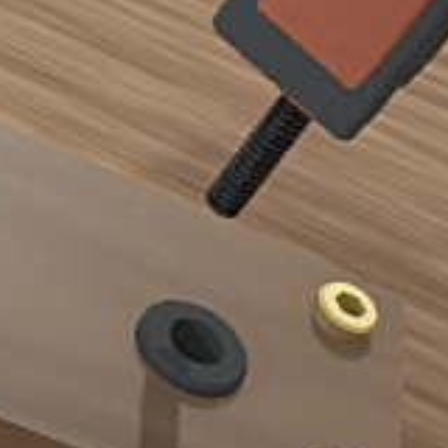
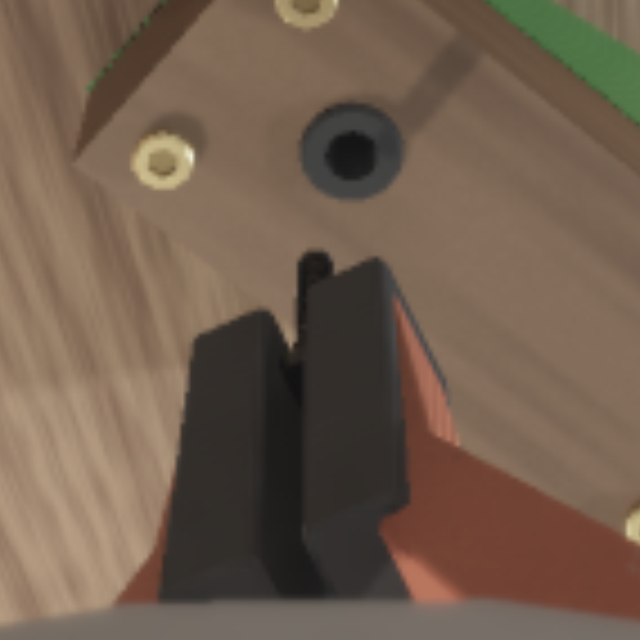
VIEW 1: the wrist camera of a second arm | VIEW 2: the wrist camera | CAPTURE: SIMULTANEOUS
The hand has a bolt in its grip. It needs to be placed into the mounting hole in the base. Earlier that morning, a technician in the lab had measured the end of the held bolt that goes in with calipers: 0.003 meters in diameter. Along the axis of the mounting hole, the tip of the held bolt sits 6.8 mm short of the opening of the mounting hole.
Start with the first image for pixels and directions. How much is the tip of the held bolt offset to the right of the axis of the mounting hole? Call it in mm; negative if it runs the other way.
-3.9
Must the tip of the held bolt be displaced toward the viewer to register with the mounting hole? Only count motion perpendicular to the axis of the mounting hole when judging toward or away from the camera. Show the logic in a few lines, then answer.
The first image: tip at (221, 204), mounting hole at (196, 341)
The second image: tip at (316, 264), mounting hole at (352, 156)
Let g be the gap along the axis, d the offset away from the first image's camera, and s the offset to the right in the first image
s ≈ -3.9 mm
In the first image it looks 9.2 mm out along the axis: 0.78 g + 0.63 d + 0.01 s = 9.2
In the second image it looks -3.7 mm across the axis (right is positive): -0.88 d - 0.47 s = -3.7
Solving: g = 6.8 mm, d = 6.3 mm
=> yes
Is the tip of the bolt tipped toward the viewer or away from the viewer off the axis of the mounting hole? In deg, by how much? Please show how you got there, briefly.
If it were straight, the bolt would be seen about 54° from end-on
It's seen about 53° from end-on
Its tail end leans 54 - 53 = 1° toward the viewer, so its tip points away from the viewer
=> away, 1 deg
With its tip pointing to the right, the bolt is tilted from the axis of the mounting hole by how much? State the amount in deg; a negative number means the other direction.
-4
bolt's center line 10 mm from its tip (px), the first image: (292, 112)
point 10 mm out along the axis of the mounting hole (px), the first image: (258, 248)
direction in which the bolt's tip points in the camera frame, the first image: [-0.53, 0.55, 0.65]
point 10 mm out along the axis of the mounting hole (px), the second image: (356, 206)
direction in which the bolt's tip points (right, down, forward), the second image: [0.01, -0.28, 0.96]
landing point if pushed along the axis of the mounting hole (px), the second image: (314, 228)
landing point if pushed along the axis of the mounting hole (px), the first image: (181, 267)
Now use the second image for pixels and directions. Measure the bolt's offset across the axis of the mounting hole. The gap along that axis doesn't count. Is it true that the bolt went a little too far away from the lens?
Yes
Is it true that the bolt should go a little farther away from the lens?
No
